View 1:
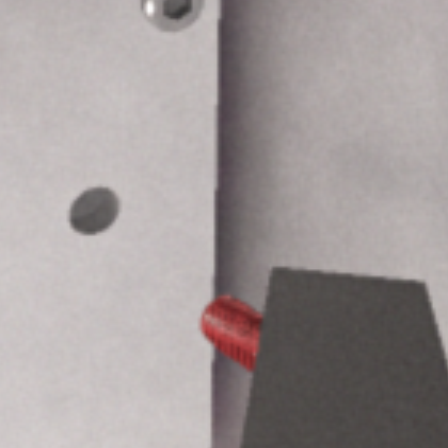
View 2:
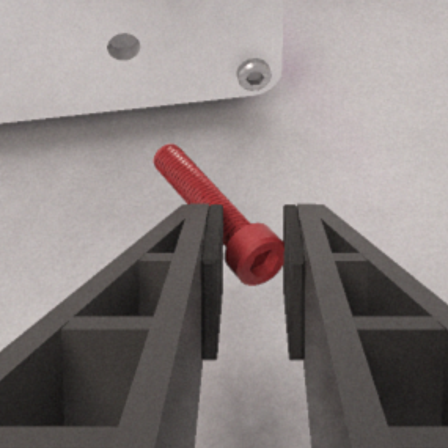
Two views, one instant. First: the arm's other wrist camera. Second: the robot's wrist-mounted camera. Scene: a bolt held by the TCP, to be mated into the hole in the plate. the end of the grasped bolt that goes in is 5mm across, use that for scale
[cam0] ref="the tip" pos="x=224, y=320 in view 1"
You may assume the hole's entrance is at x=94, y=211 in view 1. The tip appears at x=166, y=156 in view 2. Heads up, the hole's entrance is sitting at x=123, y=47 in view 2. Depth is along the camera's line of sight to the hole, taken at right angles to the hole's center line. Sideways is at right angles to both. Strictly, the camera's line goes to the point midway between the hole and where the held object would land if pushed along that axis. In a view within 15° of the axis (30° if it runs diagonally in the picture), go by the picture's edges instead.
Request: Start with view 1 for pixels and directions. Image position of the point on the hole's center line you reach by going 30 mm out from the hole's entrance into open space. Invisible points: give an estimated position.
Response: x=216, y=361
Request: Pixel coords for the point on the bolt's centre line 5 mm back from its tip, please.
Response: x=241, y=332
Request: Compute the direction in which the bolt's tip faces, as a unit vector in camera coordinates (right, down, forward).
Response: [-0.36, -0.16, 0.92]
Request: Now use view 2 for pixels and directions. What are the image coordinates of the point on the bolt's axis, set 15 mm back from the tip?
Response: x=212, y=207
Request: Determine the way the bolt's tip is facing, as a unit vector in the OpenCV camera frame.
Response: [-0.51, -0.43, 0.75]
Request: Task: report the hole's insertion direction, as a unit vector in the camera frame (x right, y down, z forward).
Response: [-0.17, -0.60, 0.78]
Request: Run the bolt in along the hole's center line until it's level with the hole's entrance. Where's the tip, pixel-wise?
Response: x=150, y=47
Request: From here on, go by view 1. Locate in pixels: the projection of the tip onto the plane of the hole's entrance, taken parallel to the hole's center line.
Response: x=99, y=172
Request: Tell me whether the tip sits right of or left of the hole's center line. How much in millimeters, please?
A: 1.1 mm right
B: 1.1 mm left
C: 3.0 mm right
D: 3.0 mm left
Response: C
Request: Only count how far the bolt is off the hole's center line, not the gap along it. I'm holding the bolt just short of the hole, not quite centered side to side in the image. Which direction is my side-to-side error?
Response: Rightward.
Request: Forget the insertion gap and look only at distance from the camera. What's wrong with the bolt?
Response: Too close to the camera.
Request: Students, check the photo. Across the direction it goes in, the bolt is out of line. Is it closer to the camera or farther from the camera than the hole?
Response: Closer
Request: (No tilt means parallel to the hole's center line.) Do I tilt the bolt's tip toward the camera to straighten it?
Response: Yes.
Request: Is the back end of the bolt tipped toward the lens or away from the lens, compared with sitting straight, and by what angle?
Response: Toward the lens, 21°
